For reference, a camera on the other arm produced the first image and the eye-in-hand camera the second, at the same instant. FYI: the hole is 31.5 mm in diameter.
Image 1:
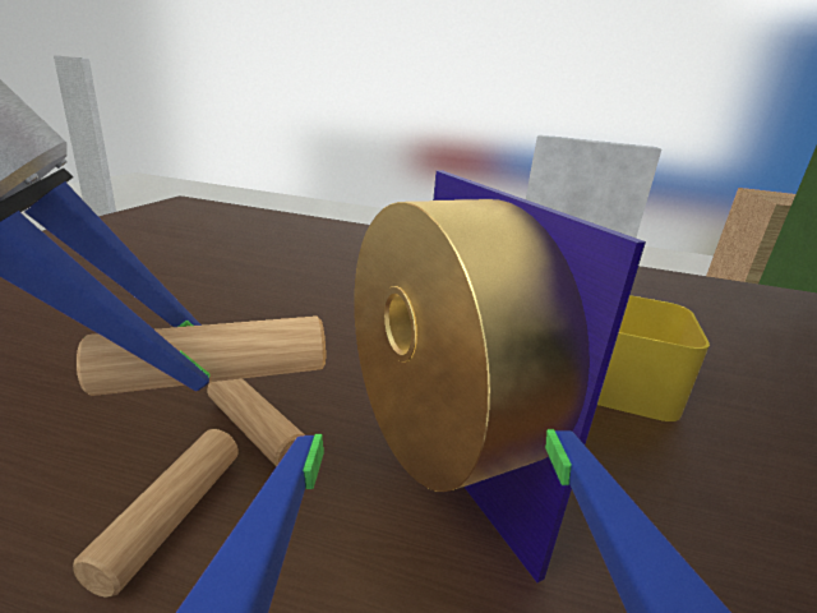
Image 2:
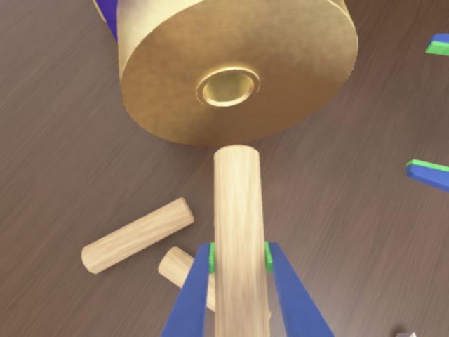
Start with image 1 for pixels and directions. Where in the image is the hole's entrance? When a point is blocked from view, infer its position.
(397, 324)

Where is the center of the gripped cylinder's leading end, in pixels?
(322, 342)

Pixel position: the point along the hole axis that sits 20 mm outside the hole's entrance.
(364, 329)

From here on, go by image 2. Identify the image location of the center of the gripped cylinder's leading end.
(236, 152)

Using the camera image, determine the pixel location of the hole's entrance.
(228, 91)

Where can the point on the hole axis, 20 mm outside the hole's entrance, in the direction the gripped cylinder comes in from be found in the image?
(233, 116)

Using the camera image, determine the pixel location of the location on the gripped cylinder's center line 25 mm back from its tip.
(237, 190)

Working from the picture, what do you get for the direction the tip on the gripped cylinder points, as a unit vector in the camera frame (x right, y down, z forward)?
[-0.02, -0.95, 0.31]

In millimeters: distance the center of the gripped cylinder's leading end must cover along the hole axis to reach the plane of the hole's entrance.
43 mm

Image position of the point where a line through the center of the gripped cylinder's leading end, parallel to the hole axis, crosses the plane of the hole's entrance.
(225, 96)

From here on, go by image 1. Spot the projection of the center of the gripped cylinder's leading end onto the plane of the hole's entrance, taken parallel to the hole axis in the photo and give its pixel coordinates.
(394, 330)

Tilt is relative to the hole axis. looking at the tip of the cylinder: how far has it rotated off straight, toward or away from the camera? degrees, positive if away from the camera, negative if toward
-8°

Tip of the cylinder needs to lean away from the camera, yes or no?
Yes

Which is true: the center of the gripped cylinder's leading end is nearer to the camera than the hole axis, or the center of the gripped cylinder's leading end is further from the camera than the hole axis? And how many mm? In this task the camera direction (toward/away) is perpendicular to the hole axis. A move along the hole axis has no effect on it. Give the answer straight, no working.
5 mm further

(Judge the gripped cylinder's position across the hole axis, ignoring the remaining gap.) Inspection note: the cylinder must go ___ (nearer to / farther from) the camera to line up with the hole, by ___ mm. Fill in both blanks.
Nearer to, 5 mm

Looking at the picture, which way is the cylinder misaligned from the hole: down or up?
Down

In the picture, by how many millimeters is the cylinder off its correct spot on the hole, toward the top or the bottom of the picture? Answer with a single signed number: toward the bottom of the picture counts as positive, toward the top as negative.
+4 mm

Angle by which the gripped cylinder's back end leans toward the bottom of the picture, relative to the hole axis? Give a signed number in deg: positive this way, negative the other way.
-3

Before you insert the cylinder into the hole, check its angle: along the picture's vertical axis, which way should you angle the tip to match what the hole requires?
Up
